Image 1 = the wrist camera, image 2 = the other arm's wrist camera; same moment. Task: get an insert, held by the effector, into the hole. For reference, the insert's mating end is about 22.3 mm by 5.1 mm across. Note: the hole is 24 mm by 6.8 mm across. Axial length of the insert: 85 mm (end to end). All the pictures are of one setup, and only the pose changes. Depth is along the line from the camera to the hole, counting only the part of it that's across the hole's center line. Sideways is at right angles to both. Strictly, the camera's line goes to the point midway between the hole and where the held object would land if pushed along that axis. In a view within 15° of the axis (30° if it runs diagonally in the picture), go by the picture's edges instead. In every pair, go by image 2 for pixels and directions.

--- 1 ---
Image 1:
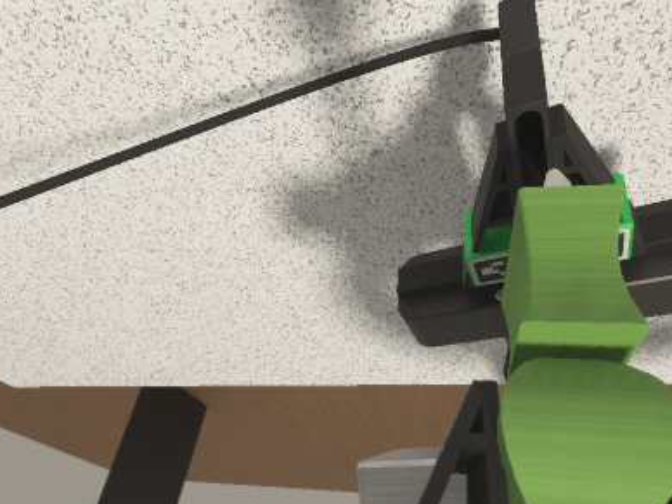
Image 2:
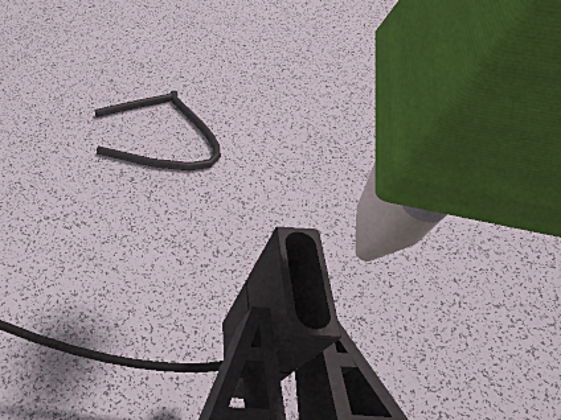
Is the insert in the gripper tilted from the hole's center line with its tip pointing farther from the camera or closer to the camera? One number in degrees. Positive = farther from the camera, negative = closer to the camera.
-1
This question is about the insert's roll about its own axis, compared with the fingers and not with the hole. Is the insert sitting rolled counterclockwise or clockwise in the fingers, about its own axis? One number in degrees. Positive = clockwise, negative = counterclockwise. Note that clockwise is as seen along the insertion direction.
-10
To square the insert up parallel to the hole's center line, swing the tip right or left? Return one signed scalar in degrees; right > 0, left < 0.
-3
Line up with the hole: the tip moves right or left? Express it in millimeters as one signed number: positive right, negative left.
-3
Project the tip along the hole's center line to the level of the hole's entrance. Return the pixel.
[321, 279]

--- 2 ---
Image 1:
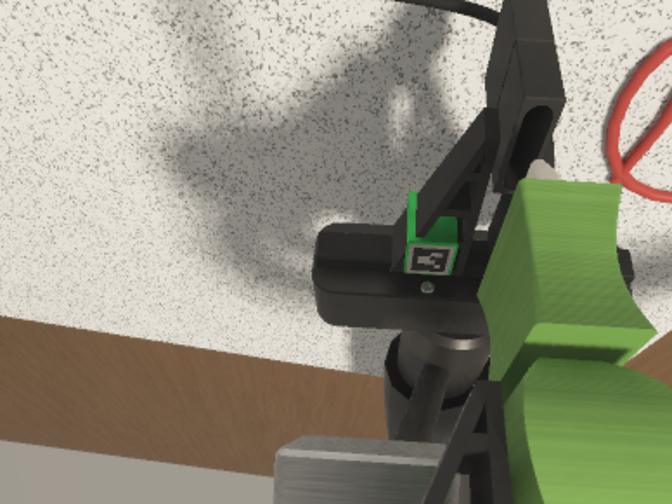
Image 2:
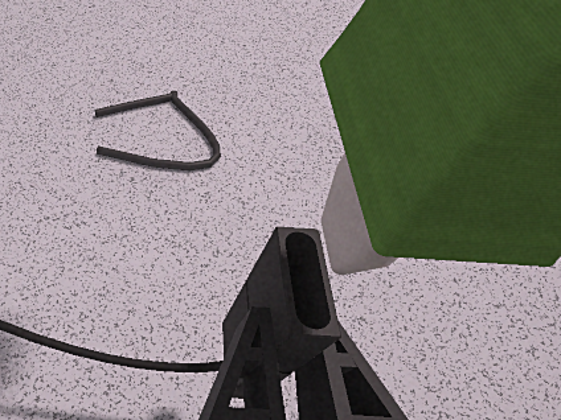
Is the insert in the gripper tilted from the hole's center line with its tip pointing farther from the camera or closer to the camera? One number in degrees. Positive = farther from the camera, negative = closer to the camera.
0
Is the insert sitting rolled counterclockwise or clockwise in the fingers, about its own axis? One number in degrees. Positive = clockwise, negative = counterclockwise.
0
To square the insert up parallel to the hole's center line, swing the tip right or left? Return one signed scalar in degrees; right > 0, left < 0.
0
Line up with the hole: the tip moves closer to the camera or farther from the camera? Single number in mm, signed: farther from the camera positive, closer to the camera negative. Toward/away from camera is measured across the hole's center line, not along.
0
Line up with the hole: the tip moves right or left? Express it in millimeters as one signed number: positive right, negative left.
0
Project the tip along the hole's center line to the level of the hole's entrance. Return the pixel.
[306, 277]

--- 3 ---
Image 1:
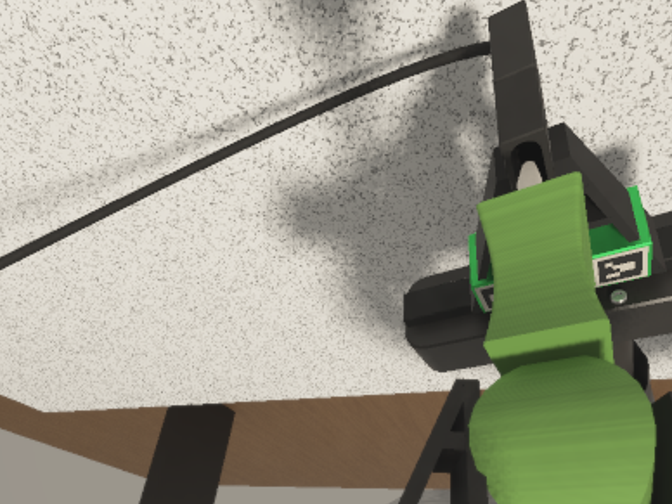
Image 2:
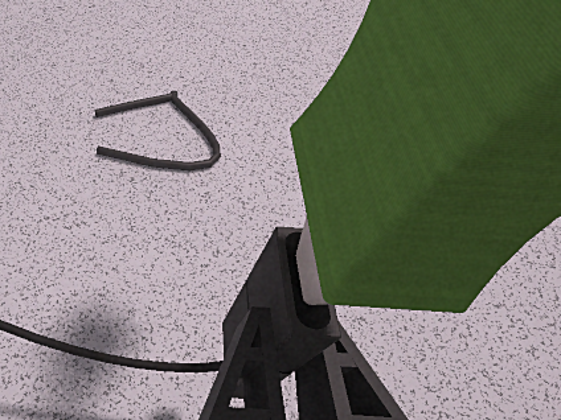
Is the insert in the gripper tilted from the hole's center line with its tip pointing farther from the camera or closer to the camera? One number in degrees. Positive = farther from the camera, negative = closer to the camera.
0
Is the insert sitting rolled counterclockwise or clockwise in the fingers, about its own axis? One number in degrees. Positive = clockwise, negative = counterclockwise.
-28
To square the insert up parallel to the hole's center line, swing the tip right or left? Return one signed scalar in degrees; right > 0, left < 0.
0
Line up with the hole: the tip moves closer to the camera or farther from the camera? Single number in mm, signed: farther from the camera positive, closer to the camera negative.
0
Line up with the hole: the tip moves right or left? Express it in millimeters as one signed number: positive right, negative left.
0
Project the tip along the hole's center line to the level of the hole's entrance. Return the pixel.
[306, 277]
